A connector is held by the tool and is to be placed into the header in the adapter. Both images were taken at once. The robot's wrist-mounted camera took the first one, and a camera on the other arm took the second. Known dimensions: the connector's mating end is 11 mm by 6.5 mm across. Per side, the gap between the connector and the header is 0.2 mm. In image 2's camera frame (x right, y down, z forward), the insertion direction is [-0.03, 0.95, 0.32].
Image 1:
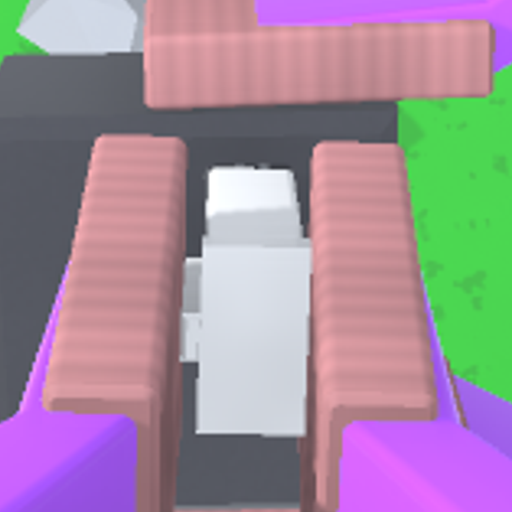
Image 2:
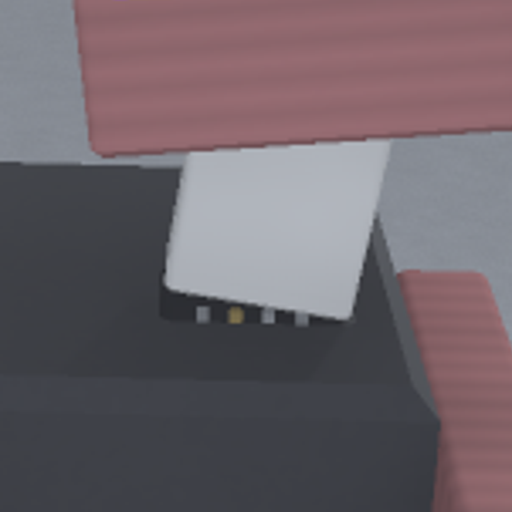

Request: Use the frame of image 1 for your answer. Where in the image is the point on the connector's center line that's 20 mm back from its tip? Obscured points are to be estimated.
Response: (253, 332)

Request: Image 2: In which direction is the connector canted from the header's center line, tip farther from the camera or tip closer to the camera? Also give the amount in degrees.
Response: Farther, 1.6°

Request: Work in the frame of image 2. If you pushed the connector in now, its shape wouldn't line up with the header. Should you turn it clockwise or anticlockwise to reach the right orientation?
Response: Turn it anticlockwise.

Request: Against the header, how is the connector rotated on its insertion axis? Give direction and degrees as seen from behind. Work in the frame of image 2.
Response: Clockwise 3.2°

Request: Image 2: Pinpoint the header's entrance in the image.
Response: (254, 296)

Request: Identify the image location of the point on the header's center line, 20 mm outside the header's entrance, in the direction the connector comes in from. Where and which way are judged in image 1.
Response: (244, 364)

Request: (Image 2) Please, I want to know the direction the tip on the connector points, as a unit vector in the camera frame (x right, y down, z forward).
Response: [-0.16, 0.92, 0.35]

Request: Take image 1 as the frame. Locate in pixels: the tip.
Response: (249, 237)

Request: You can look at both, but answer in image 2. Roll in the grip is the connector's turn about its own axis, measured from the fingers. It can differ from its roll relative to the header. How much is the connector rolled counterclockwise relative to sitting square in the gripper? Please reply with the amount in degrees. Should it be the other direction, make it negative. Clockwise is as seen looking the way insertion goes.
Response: 0.0

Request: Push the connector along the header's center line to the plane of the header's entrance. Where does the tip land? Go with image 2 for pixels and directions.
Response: (256, 295)

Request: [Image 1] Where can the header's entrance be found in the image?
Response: (250, 233)

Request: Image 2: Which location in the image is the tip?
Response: (256, 281)

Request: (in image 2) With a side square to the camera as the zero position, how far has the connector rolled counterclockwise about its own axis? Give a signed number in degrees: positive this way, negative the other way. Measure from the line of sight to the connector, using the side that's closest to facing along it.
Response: 5.6

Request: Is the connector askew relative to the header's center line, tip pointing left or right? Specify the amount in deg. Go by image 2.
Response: Left, 7.7°

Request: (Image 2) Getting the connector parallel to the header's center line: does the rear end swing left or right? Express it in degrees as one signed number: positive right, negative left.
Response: -7.7

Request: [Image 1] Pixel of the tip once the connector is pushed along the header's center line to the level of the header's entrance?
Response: (249, 232)

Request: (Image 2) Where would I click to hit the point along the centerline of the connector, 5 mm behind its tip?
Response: (272, 207)

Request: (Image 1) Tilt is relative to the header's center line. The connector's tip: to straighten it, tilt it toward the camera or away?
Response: Toward, by 7.6°.

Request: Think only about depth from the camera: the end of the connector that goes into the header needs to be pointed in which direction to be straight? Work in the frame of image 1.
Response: Toward the camera
